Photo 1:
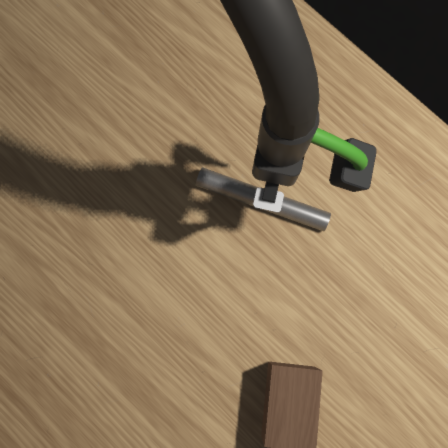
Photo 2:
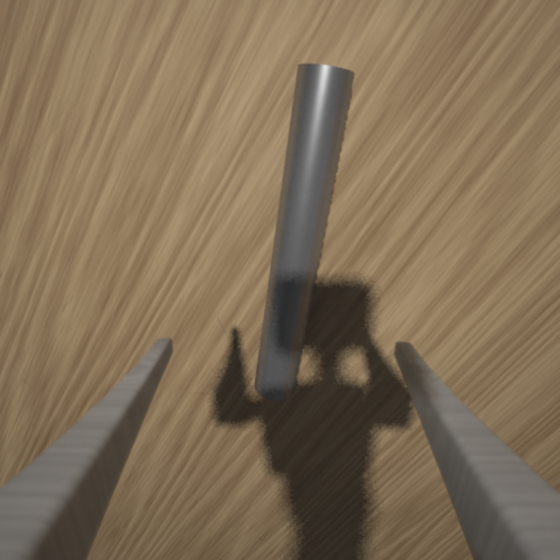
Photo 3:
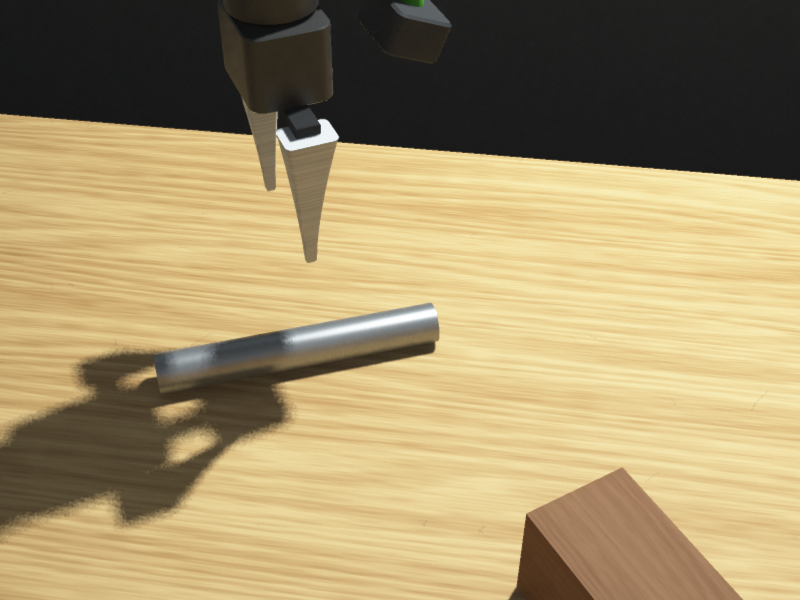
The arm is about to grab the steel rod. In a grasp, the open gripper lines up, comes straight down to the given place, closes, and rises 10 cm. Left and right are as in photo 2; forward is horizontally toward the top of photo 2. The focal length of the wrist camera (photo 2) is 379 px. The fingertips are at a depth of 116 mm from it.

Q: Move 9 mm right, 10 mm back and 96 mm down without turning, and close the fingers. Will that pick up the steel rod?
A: Yes.

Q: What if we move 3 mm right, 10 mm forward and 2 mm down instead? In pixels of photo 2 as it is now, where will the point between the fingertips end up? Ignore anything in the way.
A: (293, 313)

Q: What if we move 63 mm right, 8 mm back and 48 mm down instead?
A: (430, 301)

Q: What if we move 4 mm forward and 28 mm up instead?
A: (282, 396)
